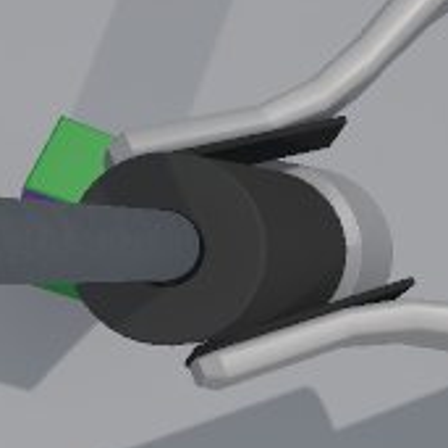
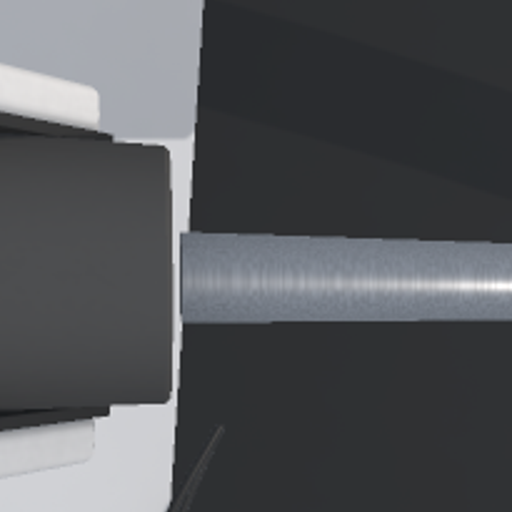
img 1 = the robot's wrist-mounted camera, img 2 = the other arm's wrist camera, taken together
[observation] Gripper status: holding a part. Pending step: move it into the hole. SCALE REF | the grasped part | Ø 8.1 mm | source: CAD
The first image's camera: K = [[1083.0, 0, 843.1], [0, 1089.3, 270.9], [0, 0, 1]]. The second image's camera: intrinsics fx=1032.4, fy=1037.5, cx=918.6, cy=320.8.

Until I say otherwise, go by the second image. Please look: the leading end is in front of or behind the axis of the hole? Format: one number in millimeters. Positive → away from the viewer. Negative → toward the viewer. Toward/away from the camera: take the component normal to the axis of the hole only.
-0.4
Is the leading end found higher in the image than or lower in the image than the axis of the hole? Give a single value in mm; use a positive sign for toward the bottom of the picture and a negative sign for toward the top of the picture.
0.2
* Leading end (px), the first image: (164, 245)
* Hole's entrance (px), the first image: (165, 248)
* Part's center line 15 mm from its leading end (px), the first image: (80, 243)
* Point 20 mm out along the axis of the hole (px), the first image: (50, 245)
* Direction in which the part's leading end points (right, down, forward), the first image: [-0.05, -0.01, 1.00]
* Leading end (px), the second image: (180, 277)
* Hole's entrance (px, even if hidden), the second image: (169, 274)
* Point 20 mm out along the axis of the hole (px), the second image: (413, 279)
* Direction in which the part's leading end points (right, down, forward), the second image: [-0.80, 0.01, -0.60]
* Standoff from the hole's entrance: 0.8 mm
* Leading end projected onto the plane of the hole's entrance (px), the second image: (169, 277)
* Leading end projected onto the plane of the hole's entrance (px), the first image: (167, 245)
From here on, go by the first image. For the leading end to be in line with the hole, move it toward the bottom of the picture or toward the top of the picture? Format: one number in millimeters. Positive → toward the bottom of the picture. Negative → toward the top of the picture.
0.4
